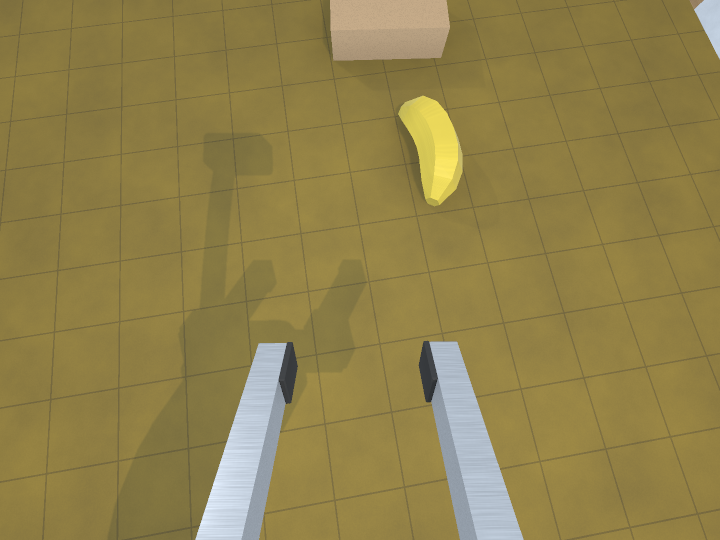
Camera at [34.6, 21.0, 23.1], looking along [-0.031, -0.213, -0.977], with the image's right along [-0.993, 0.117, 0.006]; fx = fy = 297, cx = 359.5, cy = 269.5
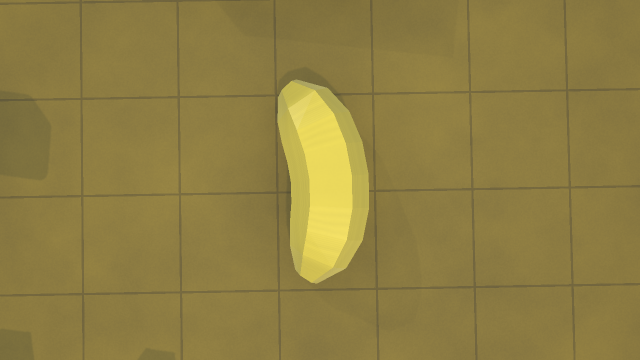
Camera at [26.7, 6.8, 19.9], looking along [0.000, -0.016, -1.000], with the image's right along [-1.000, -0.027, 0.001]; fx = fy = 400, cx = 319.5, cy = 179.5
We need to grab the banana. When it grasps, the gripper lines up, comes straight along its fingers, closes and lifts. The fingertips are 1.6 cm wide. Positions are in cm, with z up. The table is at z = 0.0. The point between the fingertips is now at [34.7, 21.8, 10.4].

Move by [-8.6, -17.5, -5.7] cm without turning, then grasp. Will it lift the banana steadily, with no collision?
No.

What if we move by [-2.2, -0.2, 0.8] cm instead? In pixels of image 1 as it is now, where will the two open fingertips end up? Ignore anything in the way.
[347, 343] and [479, 342]

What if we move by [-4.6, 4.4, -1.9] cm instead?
[413, 439] and [528, 438]

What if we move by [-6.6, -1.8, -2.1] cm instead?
[432, 298] and [535, 297]

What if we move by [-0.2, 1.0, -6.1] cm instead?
[320, 365] and [405, 364]
